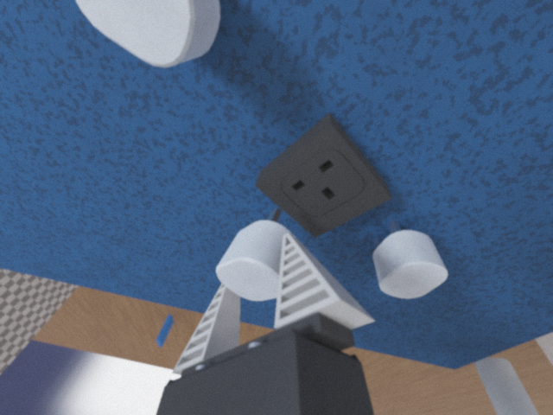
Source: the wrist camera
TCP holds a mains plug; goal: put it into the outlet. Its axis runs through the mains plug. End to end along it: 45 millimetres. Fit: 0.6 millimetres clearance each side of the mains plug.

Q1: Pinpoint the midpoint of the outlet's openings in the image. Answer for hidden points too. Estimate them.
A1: (321, 186)

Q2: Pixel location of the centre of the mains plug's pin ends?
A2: (275, 226)

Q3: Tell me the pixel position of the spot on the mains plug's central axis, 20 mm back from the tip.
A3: (265, 248)

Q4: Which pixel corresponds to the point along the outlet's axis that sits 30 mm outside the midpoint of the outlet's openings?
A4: (322, 218)

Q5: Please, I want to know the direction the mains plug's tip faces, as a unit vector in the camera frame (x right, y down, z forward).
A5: [0.32, -0.63, 0.71]

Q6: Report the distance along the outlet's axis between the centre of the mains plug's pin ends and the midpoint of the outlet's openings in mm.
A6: 14 mm

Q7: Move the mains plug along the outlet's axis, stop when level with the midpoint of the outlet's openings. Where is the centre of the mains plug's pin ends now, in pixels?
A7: (278, 212)

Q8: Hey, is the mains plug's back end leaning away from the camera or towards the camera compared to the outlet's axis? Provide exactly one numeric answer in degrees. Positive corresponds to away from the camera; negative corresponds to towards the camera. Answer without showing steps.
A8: +1

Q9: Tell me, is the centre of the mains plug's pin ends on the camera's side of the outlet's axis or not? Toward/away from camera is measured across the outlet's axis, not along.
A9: no

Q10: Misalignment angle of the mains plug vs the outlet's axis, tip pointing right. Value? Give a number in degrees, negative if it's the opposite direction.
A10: +11

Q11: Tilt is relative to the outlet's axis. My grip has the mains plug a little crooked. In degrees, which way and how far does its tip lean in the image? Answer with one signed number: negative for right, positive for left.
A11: -11°

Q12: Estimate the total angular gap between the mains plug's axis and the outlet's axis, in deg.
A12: 11
